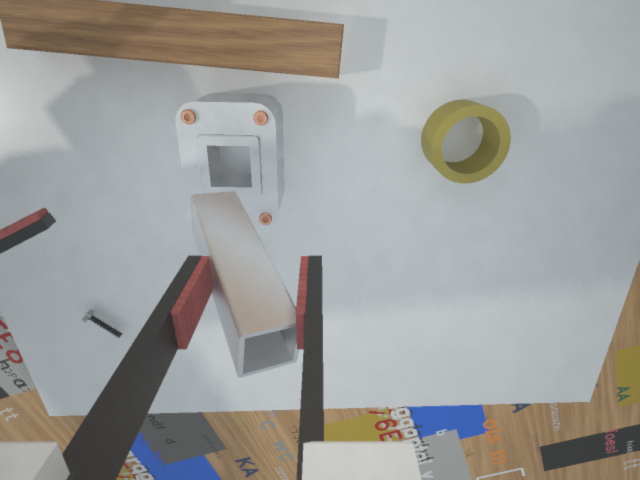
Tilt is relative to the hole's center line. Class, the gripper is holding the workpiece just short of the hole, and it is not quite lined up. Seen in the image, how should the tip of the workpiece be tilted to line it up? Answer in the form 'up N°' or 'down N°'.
down 13°
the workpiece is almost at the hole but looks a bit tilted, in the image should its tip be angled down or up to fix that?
its tip should be angled down.
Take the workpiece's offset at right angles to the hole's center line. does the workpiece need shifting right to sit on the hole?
no
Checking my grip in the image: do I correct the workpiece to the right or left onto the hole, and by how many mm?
Left, 1.2 mm
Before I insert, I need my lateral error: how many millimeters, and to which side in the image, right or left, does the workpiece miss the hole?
1.2 mm, right
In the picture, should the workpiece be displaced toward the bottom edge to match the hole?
No
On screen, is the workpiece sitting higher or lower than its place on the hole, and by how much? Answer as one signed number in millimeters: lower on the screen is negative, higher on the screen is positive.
-6.1 mm
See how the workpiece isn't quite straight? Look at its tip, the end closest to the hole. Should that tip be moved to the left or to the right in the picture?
Right
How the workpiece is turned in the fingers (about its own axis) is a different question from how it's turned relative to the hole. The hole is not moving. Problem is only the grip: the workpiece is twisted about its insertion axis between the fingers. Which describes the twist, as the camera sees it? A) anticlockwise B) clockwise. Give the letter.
B
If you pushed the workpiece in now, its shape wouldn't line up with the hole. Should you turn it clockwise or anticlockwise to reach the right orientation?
Turn it anticlockwise.
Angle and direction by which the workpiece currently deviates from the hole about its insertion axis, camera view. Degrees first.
5° clockwise
